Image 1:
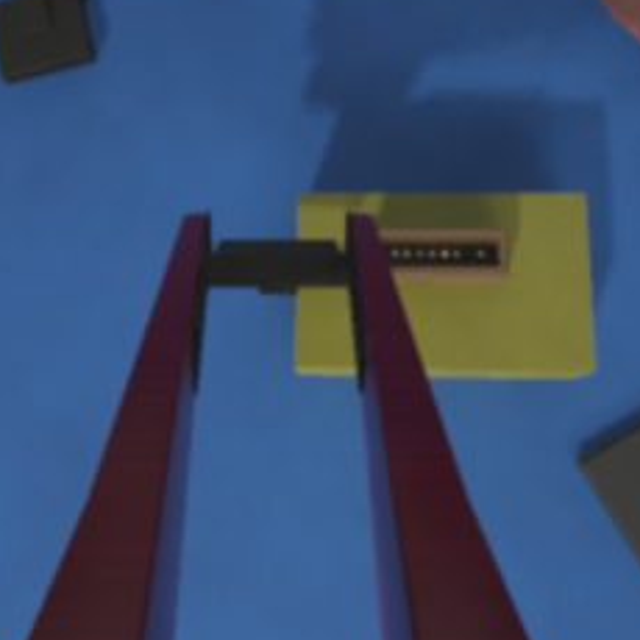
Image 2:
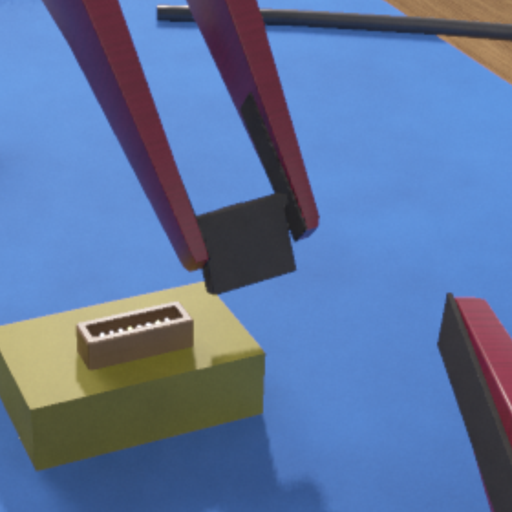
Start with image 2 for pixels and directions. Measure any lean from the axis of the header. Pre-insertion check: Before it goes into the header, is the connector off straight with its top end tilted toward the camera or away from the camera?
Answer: Its top end is tilted 19° away from the camera.
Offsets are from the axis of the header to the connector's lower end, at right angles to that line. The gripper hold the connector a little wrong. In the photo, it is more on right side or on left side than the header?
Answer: Right side
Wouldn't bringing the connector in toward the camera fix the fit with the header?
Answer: Yes
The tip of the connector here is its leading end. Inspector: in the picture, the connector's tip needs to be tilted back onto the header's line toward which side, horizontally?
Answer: Left
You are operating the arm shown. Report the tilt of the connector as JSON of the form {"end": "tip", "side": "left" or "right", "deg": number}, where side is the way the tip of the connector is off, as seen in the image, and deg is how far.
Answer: {"end": "tip", "side": "right", "deg": 13}
